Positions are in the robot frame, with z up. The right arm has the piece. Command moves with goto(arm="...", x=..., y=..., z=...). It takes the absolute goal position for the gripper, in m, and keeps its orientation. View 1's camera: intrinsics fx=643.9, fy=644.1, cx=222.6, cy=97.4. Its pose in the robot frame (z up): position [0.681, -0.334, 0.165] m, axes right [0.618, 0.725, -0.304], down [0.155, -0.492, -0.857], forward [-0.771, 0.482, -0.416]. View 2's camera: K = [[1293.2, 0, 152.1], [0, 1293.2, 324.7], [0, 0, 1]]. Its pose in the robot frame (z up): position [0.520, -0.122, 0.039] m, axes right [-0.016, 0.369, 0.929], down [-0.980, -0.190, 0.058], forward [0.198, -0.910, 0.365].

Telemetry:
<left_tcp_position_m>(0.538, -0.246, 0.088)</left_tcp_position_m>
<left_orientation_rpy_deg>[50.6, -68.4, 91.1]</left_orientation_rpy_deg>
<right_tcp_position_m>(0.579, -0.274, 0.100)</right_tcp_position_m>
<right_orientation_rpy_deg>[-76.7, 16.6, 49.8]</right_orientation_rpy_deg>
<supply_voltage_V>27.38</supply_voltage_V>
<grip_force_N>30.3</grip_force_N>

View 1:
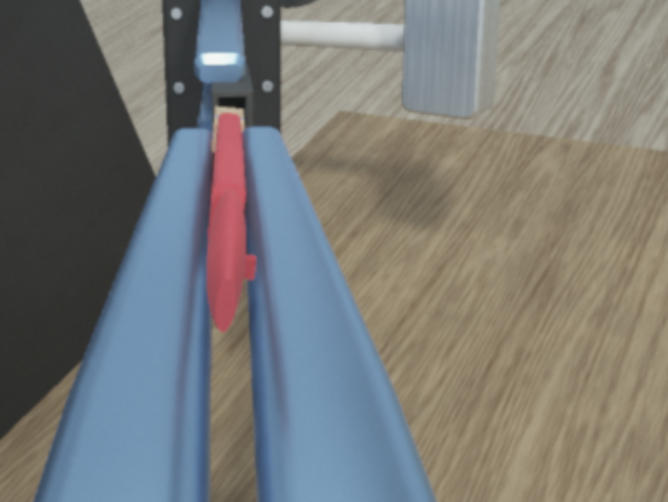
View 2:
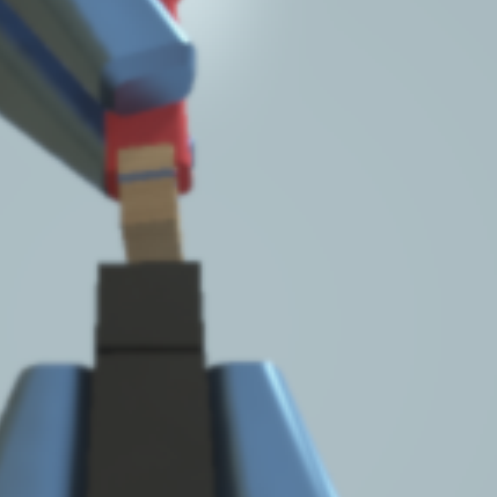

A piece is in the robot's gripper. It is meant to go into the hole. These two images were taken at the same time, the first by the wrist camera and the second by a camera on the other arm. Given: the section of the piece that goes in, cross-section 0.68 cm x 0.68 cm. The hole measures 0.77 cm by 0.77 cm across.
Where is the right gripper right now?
(0.579, -0.274, 0.100)
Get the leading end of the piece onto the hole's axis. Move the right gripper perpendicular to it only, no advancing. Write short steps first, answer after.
Now at (0.579, -0.274, 0.100)
Move by (0.001, 0.001, -0.001)
x: 0.579 + 0.001 = 0.580
y: -0.274 + 0.001 = -0.273
z: 0.100 - 0.001 = 0.099
=> goto(arm="right", x=0.580, y=-0.273, z=0.099)
